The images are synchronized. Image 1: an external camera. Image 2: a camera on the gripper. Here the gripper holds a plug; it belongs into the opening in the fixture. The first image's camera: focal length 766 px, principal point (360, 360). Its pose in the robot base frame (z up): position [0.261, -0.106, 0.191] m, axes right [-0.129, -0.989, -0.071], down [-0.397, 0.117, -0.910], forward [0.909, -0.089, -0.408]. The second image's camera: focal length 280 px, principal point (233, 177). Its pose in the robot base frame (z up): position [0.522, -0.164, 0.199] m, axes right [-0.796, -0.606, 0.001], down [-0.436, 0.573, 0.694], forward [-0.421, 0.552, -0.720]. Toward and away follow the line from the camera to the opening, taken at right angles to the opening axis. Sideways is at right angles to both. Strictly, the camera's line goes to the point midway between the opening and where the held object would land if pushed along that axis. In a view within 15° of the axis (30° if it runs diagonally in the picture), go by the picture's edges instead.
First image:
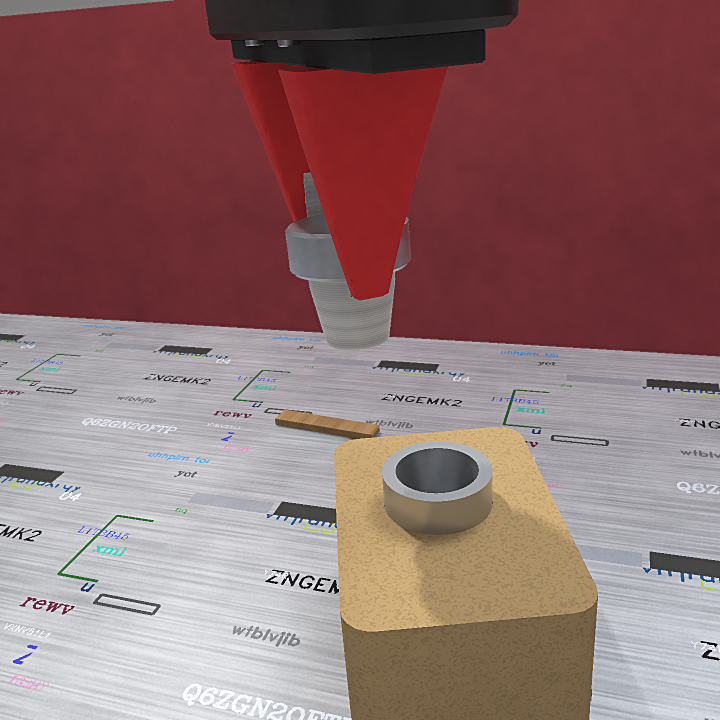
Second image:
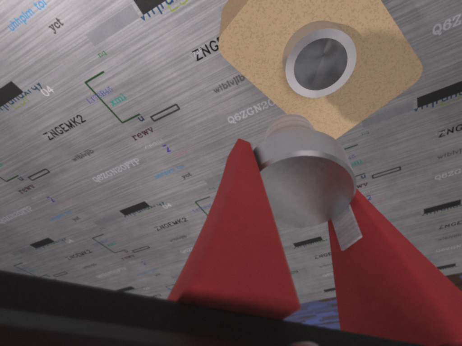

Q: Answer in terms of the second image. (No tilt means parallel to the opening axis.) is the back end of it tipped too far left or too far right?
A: left

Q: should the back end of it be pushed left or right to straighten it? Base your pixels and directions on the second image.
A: right

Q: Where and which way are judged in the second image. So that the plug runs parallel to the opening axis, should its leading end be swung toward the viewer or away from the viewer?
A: toward
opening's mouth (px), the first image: (436, 469)
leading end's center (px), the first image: (357, 338)
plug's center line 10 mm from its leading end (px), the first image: (354, 305)
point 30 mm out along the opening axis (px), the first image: (433, 380)
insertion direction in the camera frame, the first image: [0.07, 0.91, 0.41]
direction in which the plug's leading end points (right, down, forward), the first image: [0.09, 0.93, 0.36]
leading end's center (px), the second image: (289, 134)
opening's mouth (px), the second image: (320, 65)
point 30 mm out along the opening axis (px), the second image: (336, 96)
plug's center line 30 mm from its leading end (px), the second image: (297, 186)
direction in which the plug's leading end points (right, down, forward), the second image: [0.05, -0.68, 0.74]
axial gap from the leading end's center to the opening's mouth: 41.7 mm
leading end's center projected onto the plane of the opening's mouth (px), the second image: (277, 86)
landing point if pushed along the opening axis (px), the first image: (367, 462)

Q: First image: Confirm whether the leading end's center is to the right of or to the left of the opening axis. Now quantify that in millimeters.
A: left, 21.1 mm

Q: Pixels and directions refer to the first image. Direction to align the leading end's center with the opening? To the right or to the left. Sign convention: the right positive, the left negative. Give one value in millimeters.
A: 21.1
